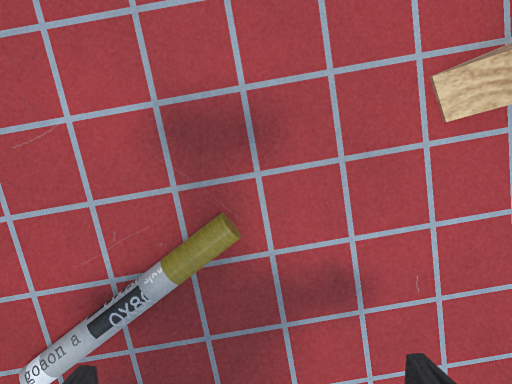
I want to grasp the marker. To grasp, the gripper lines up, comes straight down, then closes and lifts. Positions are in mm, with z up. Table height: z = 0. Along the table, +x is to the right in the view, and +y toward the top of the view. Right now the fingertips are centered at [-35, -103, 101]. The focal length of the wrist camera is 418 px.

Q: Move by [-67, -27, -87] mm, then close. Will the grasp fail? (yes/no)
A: yes

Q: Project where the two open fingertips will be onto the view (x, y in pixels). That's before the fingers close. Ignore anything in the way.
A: [29, 317] and [209, 311]

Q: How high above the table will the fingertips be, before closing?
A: 14 mm

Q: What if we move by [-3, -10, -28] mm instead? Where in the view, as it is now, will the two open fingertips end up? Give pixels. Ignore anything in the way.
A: [120, 356] and [367, 346]

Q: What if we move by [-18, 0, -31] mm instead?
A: [76, 328] and [325, 319]
